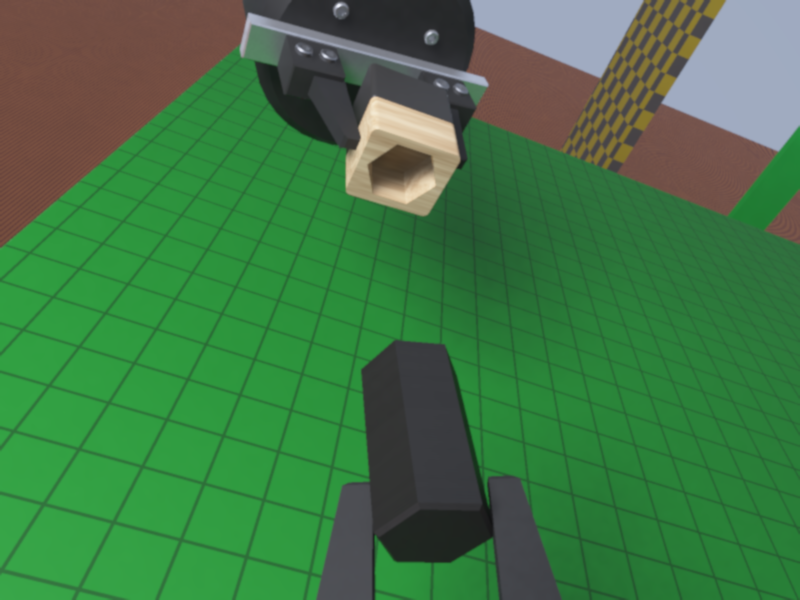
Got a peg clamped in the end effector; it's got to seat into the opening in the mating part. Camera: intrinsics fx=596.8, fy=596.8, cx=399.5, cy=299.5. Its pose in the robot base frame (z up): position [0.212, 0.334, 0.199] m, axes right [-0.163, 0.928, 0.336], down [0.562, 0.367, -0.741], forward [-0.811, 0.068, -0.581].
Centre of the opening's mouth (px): [402, 175]
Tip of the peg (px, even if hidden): [409, 370]
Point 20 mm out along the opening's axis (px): [406, 221]
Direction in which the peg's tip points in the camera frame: [-0.11, -0.64, 0.76]
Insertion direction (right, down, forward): [-0.05, -0.76, 0.65]
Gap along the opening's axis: 70.1 mm
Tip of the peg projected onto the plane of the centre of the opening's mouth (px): [394, 169]
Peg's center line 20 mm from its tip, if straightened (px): [416, 456]

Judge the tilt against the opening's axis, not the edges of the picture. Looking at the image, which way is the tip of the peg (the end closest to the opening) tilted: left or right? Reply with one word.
left

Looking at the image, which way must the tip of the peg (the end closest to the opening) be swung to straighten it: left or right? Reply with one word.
right

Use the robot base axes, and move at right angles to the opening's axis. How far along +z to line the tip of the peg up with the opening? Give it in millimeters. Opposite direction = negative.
-1.1

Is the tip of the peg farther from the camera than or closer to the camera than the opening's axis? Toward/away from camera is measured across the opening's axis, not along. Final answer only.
Closer

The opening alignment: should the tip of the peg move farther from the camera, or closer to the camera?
Farther

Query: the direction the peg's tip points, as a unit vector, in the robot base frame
[-0.96, -0.28, 0.00]

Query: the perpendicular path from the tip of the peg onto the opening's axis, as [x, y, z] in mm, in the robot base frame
[-1.0, 2.8, -1.1]

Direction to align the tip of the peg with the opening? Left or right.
Right

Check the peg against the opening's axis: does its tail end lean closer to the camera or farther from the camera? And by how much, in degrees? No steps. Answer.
9° closer

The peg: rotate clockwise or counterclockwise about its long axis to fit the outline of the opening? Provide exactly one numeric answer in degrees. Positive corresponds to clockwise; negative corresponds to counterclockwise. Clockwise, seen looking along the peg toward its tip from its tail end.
10

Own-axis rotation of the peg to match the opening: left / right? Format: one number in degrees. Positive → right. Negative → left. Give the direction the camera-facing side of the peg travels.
10
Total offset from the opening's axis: 3.2 mm
